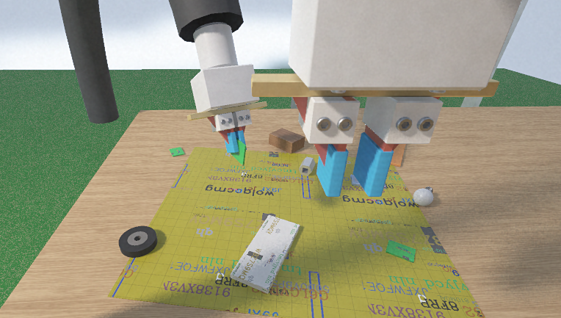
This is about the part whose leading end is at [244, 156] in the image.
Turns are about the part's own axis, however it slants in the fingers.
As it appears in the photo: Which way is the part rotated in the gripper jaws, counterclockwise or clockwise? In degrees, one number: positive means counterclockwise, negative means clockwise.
-6
